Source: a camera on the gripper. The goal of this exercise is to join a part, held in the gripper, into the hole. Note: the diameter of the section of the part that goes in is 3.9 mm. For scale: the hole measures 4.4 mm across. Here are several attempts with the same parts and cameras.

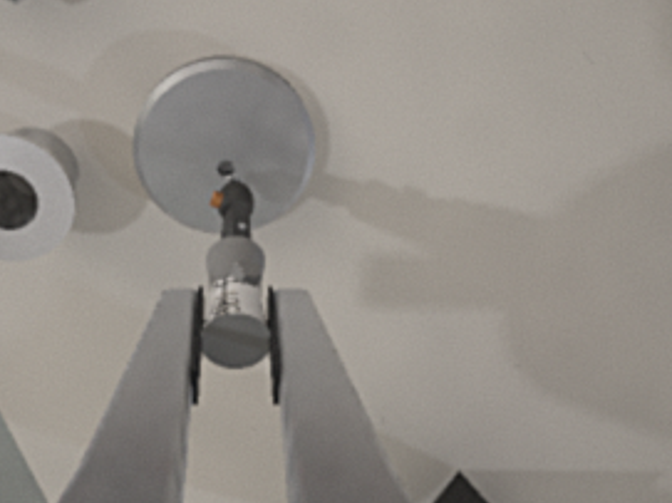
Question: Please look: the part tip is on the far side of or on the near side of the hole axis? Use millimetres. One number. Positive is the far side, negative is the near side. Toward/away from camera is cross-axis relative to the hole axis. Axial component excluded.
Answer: 1.8
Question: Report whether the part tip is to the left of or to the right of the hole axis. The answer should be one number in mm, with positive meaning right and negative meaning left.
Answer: 2.4
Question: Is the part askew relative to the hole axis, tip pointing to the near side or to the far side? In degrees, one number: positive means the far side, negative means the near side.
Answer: -7
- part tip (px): (235, 183)

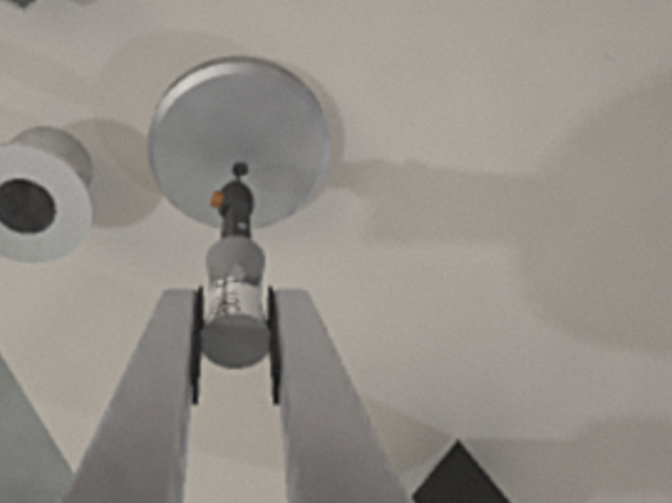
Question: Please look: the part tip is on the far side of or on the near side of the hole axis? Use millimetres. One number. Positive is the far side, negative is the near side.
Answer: 0.7
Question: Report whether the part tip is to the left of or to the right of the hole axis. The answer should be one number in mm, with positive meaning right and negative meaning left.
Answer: -1.3
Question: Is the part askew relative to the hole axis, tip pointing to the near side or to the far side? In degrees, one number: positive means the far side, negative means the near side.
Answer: 0
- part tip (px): (235, 183)
